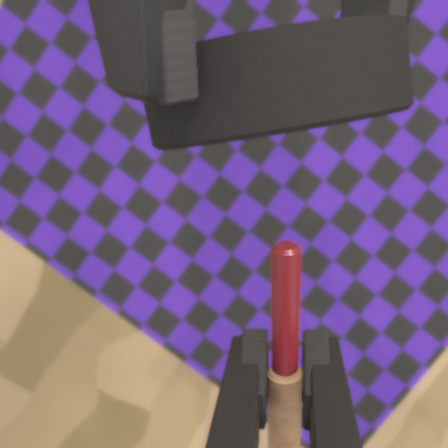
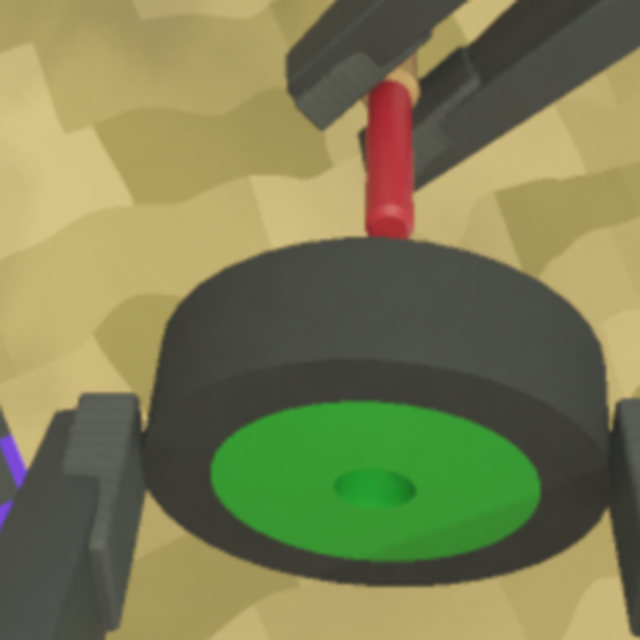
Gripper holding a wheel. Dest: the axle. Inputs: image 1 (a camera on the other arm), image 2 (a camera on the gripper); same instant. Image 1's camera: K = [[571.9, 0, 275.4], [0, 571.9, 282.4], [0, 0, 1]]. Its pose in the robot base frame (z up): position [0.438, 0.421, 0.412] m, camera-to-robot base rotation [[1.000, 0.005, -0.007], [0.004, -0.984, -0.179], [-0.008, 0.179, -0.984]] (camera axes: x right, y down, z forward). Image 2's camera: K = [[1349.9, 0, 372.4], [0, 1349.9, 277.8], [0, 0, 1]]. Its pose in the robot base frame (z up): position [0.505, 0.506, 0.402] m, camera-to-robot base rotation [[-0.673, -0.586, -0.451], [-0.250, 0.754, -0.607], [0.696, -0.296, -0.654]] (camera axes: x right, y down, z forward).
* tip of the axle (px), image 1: (286, 245)
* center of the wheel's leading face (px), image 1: (282, 128)
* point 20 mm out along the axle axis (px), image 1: (287, 139)
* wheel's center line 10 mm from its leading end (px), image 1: (273, 67)
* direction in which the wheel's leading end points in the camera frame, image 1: [0.16, 0.94, 0.29]
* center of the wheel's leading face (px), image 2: (382, 369)
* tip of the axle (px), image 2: (389, 230)
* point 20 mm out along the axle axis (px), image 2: (389, 347)
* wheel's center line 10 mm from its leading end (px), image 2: (376, 457)
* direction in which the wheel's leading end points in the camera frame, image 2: [0.06, -0.80, 0.60]
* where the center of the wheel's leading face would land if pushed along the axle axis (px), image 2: (383, 243)
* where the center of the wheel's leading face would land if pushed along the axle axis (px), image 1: (281, 241)

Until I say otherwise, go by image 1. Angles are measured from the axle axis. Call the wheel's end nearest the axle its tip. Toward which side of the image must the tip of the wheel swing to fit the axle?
Left

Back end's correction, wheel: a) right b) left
a

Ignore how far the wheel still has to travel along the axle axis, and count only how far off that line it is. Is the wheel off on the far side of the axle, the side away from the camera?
Yes

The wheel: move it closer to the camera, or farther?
Closer

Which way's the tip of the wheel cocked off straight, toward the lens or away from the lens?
Toward

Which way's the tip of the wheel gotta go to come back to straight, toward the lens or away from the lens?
Away

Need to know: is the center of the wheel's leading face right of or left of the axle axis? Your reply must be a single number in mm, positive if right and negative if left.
-0.9

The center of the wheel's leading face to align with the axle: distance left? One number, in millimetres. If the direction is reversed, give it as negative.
-0.9

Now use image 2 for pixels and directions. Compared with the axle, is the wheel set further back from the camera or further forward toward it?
Further back

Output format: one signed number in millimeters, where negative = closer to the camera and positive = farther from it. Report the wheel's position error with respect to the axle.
1.8
